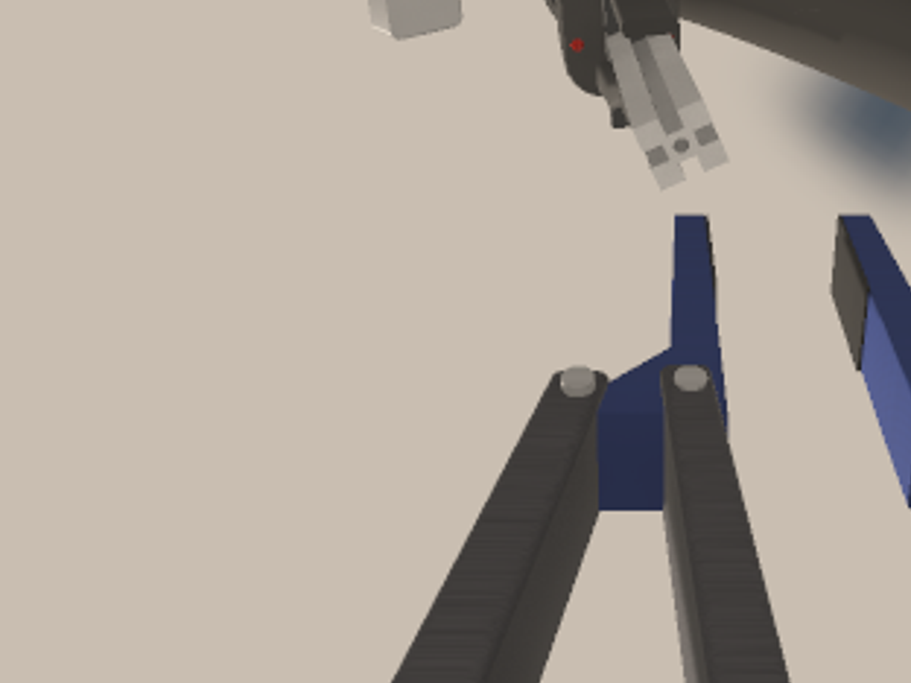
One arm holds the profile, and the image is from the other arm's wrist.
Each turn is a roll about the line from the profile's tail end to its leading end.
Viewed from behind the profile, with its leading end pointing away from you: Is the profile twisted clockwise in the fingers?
yes
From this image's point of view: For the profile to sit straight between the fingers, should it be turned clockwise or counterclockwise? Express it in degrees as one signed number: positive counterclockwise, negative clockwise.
-20
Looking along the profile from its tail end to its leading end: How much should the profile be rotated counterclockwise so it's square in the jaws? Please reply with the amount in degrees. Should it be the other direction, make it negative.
20
